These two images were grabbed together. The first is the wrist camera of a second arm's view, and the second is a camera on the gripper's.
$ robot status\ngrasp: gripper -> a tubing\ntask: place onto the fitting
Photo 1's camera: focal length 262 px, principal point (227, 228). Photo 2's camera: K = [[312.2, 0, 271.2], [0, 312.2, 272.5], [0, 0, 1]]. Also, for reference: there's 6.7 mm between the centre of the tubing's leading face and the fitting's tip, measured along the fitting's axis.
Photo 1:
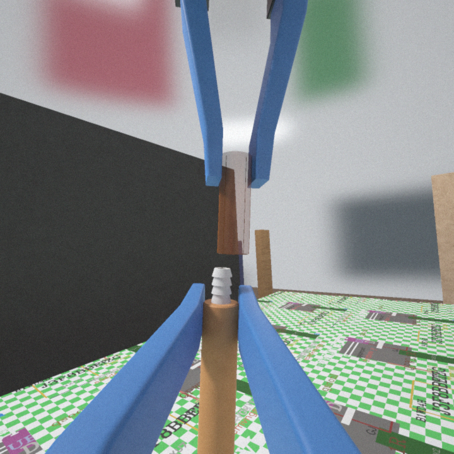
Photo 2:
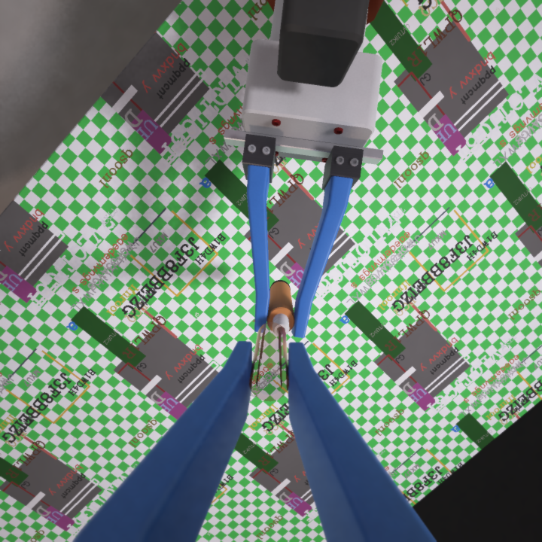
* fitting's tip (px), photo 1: (222, 268)
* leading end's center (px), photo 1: (233, 253)
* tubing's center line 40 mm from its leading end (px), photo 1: (235, 166)
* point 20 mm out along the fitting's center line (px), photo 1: (223, 224)
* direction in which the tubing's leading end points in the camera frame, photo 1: [-0.03, 1.00, -0.05]
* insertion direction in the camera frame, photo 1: [-0.04, 1.00, -0.05]
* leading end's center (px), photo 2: (271, 335)
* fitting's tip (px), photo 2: (280, 330)
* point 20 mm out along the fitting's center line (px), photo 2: (281, 346)
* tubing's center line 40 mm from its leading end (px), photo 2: (269, 376)
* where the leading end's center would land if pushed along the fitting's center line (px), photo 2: (272, 330)
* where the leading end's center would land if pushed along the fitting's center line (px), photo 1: (232, 268)

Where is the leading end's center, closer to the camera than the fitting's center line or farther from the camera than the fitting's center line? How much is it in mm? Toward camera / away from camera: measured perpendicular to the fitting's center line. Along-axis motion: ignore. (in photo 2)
farther, 0.1 mm

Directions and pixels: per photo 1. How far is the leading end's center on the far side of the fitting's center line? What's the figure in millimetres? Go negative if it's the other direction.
0.7
